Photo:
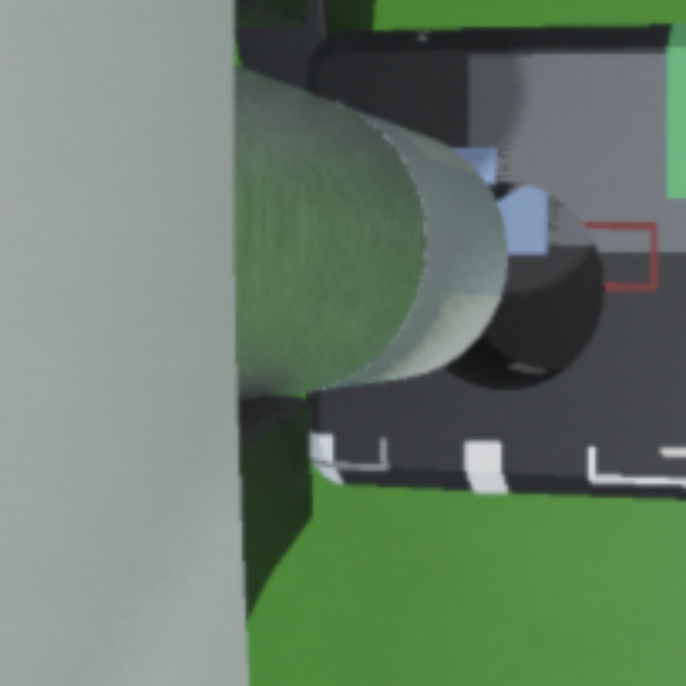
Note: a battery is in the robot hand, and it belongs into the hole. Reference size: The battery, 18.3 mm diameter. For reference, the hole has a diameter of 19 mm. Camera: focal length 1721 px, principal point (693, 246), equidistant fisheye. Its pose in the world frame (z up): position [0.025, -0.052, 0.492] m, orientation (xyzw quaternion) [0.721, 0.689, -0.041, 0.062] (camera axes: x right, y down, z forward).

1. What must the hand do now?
Swing the battery's rear end 3° toward the bottom of the picture and 4° to the far side, pivoting on its tip. Move the battery 4 mm toward the bottom of the picture. Then slide it straight in.

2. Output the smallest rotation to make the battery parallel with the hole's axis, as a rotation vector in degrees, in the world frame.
[4, 4, 0]

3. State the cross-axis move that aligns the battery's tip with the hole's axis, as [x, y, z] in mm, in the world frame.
[4.0, -0.1, 0.0]

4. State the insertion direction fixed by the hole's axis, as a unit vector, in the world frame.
[0.00, 0.02, -1.00]

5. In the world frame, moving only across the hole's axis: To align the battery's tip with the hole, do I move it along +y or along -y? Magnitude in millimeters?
0 mm

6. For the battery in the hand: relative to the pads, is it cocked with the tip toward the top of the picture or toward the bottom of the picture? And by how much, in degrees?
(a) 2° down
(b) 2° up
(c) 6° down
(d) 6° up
c
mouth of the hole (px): (502, 286)
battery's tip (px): (388, 254)
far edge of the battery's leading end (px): (274, 272)
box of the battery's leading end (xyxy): [274, 132, 508, 377]
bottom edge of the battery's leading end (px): (405, 377)
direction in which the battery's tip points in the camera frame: [0.11, 0.04, 0.99]
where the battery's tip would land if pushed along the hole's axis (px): (501, 243)
